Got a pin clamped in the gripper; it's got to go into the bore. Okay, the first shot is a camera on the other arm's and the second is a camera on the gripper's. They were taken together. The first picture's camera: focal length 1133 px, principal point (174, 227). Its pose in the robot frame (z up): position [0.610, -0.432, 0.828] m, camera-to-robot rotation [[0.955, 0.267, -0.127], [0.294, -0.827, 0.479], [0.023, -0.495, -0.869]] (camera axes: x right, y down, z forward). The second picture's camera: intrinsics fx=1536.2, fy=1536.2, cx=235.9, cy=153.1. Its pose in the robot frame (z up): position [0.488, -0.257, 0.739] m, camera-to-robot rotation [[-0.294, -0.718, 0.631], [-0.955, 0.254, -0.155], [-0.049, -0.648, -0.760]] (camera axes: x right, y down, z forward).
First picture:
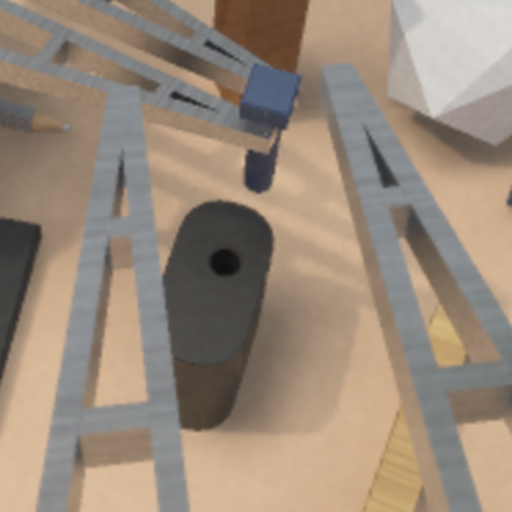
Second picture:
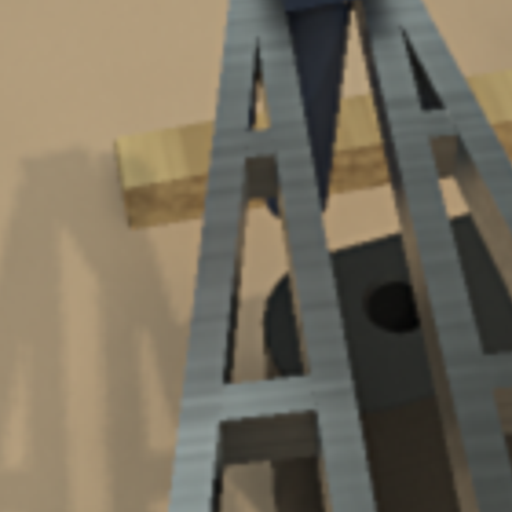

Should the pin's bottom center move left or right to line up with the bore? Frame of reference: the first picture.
left
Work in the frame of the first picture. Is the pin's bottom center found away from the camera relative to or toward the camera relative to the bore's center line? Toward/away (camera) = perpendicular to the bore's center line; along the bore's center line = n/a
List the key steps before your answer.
The first picture: bottom at (258, 179), bore at (225, 260)
The second picture: bottom at (296, 199), bore at (398, 303)
Let g be the gap along the axis, d the offset away from the first picture's camera, and s the offset to the right in the first picture
s ≈ 4.9 mm
In the first picture it looks 19.8 mm out along the axis: 0.47 g + 0.88 d - 0.02 s = 19.8
In the second picture it looks 10.9 mm out along the axis: 0.57 g - 0.43 d + 0.7 s = 10.9
Solving: g = 21.5 mm, d = 11.1 mm
Answer: away
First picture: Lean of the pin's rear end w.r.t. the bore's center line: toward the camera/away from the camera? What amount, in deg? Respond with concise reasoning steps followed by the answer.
If it were straight, the pin would be seen about 33° from end-on
It's seen about 27° from end-on
Its rear end leans 33 - 27 = 6° toward the camera, so its bottom points away from the camera
Answer: 6 degrees toward
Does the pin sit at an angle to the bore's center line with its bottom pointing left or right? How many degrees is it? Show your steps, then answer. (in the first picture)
Bottom at (258, 179)
30 mm back along its center line: (267, 114)
If it were straight, that would be at (270, 103)
The difference has a component of 1.4 px left
At about 4.75 px/mm, that's 1.4 / 4.75 = 0.3 mm
Its rear end leans asin(0.3 / 30) = 1° that way, so its bottom points right
Answer: 1 degree right
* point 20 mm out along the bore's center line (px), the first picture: (230, 220)
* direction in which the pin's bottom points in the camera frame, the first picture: [0.00, 0.42, 0.91]
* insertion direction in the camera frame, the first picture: [-0.02, 0.49, 0.87]
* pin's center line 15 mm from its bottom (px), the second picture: (305, 107)
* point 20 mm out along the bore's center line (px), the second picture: (403, 202)
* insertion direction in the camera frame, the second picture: [0.05, 0.65, 0.76]
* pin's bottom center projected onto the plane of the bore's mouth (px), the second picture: (299, 308)
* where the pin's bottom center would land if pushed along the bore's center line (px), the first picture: (250, 225)
